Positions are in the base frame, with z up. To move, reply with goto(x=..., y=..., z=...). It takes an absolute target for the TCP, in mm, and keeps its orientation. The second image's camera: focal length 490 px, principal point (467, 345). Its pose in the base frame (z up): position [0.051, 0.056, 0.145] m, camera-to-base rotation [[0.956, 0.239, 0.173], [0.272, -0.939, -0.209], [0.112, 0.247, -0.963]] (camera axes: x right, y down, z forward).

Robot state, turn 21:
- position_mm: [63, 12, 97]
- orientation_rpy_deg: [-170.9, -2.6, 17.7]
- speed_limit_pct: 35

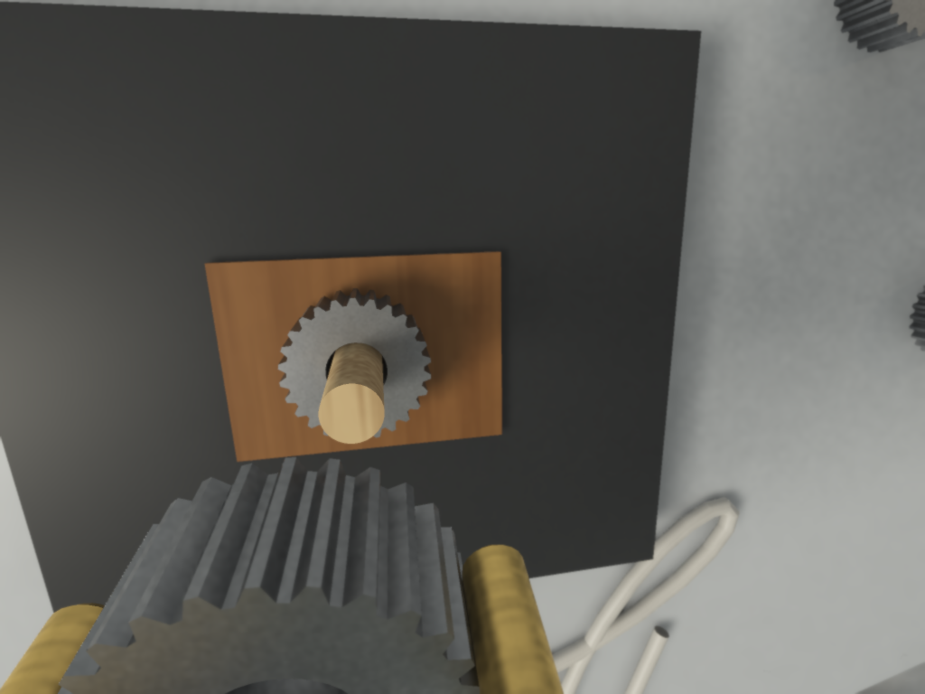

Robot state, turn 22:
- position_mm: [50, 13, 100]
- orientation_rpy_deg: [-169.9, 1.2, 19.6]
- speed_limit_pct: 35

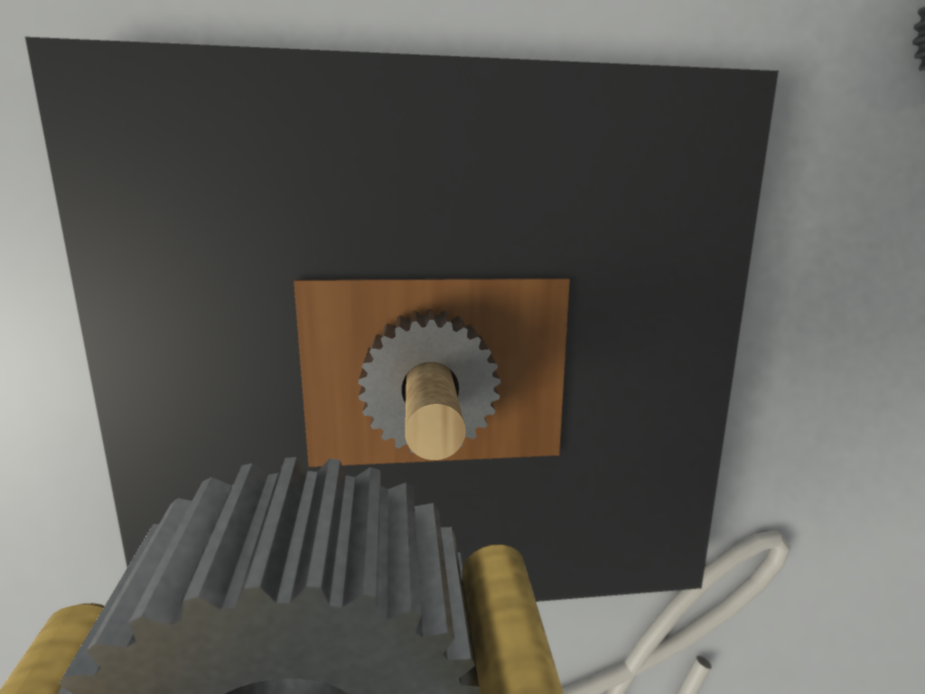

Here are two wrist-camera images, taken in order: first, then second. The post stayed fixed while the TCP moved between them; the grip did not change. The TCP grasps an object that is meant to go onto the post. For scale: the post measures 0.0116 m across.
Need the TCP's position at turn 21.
[63, 12, 97]
